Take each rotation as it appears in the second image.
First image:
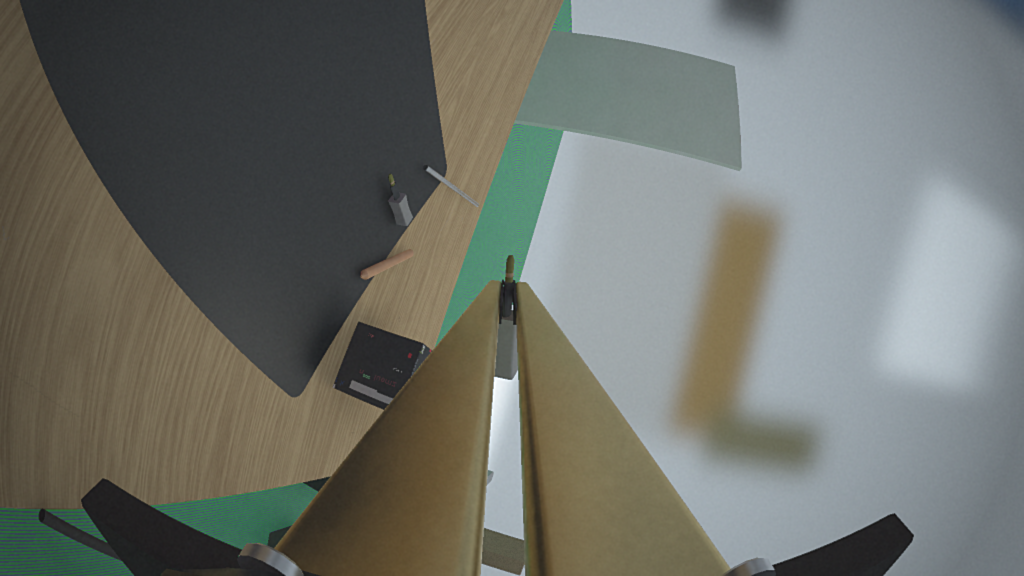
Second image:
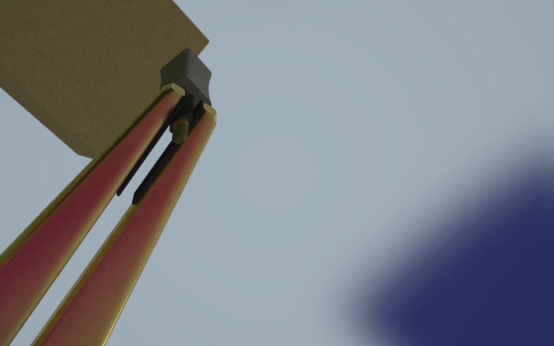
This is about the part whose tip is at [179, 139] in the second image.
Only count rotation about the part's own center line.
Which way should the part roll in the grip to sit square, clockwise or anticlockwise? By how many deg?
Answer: 16° anticlockwise
